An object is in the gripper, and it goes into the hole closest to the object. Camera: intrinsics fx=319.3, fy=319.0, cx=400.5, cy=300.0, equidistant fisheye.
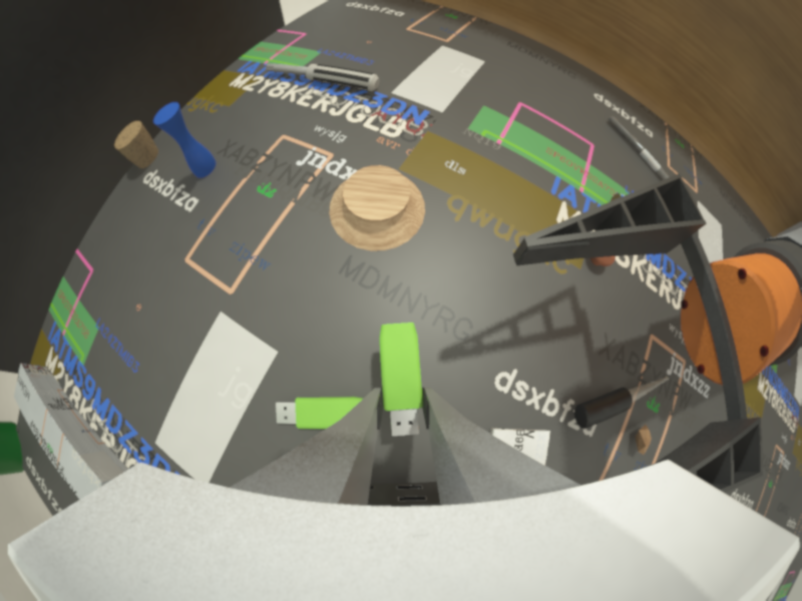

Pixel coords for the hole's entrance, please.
[412, 498]

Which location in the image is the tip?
[405, 434]

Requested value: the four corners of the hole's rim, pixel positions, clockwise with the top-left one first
[398, 497], [424, 496], [426, 499], [399, 500]

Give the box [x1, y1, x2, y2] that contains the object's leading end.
[392, 432, 419, 436]

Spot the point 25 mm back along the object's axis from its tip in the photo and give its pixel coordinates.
[401, 380]

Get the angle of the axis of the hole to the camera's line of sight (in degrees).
69

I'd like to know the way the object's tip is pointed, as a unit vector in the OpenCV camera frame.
[0.07, 0.97, -0.25]

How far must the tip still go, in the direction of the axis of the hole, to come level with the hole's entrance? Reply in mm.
33 mm

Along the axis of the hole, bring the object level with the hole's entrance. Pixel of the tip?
[406, 501]

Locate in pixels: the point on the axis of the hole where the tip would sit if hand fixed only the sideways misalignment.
[411, 433]

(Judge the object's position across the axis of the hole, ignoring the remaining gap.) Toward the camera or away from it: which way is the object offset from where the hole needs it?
Toward

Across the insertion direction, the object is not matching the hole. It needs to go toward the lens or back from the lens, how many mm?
Back from the lens, 3 mm.

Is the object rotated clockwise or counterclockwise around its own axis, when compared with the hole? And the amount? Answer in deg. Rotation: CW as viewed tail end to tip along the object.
3 degrees clockwise

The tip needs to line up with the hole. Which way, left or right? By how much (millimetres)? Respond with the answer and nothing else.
3 mm right

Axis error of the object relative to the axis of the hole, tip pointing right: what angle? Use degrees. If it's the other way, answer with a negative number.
3

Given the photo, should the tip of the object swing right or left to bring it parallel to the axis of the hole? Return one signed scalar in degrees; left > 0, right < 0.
3

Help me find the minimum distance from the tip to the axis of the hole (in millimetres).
4
